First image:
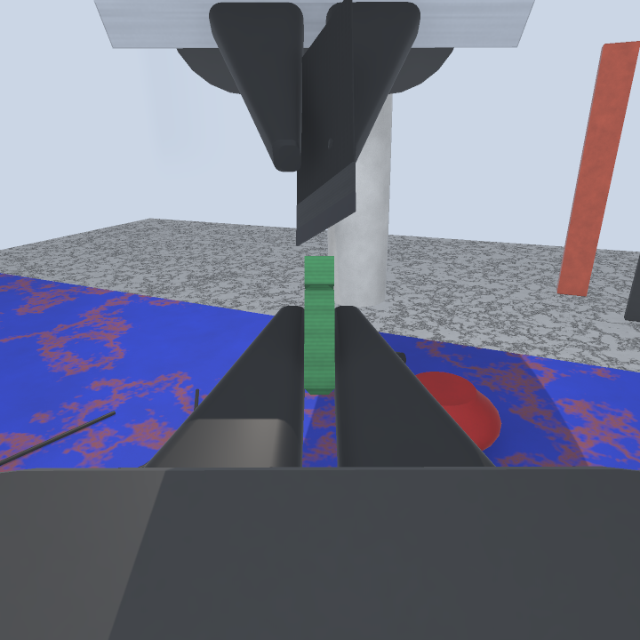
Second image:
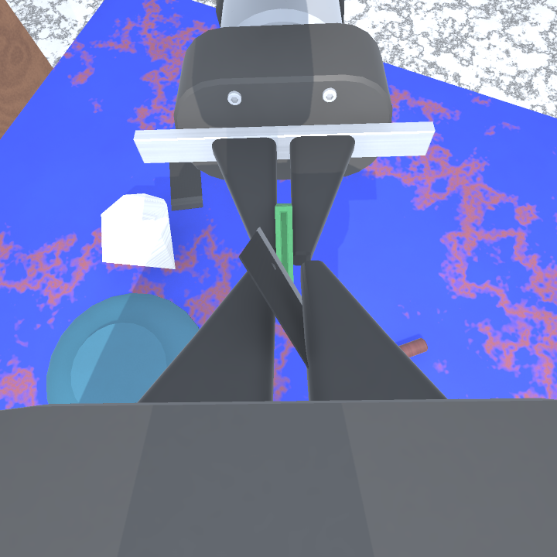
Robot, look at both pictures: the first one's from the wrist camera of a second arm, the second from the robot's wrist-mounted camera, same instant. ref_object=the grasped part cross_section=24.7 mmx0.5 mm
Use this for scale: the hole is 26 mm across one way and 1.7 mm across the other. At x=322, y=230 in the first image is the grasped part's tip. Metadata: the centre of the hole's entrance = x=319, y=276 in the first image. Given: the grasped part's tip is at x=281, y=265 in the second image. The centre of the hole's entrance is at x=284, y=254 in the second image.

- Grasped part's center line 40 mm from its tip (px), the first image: x=322, y=60
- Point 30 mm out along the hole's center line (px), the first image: x=318, y=141
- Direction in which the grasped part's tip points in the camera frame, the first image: [0.00, 0.99, -0.14]
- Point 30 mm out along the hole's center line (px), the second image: x=283, y=276
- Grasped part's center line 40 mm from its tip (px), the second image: x=279, y=306
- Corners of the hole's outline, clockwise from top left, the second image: x=280, y=212, x=286, y=212, x=288, y=295, x=282, y=295
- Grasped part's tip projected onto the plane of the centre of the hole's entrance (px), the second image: x=282, y=258
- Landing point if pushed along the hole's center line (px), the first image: x=323, y=277
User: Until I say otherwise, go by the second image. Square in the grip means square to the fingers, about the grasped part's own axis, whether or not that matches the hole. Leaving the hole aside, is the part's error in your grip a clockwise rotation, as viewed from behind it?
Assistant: No
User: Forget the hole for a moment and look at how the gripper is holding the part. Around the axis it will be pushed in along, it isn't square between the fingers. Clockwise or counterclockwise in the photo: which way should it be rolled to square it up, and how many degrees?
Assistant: clockwise, 29 degrees
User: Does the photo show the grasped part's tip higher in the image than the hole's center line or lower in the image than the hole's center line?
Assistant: Lower
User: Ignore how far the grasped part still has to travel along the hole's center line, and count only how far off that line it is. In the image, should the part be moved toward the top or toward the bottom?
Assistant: Top
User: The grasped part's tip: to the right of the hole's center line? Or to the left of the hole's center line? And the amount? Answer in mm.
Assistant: Left, 1 mm
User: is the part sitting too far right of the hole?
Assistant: no
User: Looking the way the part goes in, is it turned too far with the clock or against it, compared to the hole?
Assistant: Against it
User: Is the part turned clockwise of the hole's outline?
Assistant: No.
